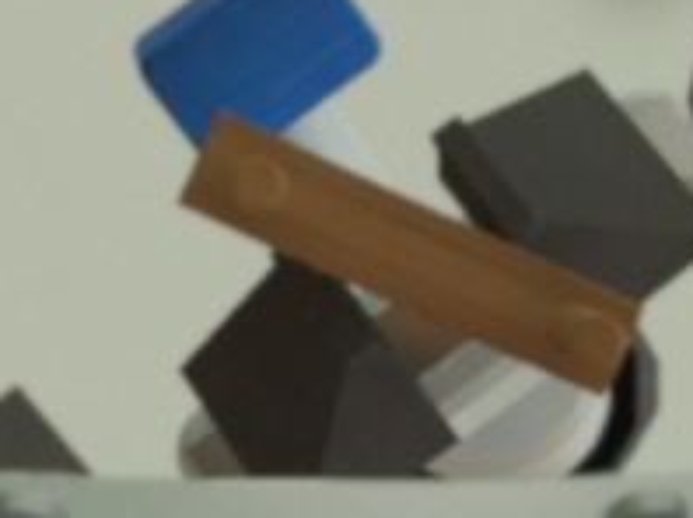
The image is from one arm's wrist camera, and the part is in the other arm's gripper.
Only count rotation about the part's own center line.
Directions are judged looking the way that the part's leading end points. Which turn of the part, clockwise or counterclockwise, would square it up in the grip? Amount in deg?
counterclockwise, 29 deg
